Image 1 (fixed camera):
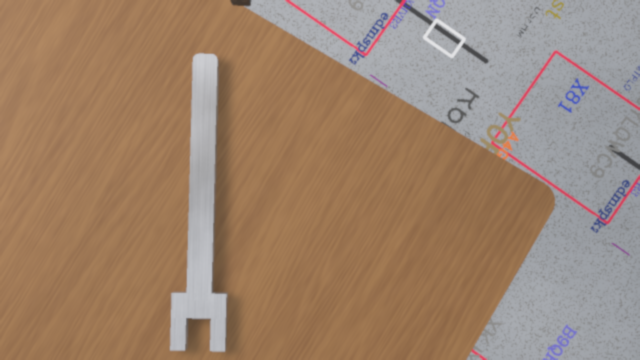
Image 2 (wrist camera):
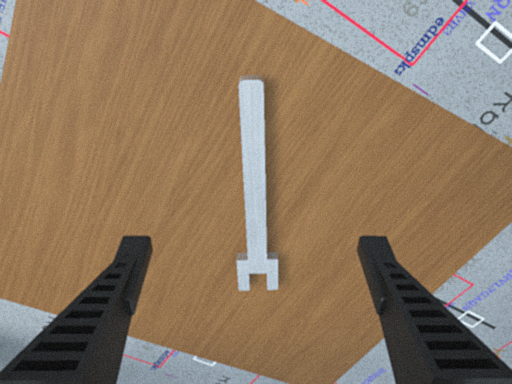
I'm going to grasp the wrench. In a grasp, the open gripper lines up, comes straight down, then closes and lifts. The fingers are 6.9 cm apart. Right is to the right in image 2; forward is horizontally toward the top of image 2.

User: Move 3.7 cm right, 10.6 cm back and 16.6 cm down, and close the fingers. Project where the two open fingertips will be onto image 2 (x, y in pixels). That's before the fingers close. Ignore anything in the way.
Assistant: [256, 206] and [340, 206]

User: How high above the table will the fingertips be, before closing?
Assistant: 0.5 cm

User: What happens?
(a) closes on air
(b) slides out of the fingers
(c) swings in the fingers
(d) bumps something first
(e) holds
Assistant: d

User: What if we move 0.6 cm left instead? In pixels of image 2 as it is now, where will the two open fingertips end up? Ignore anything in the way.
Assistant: [133, 242] and [339, 242]

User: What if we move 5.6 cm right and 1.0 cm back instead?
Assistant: [316, 264] and [511, 264]

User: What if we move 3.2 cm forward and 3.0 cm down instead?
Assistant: [156, 118] and [351, 119]
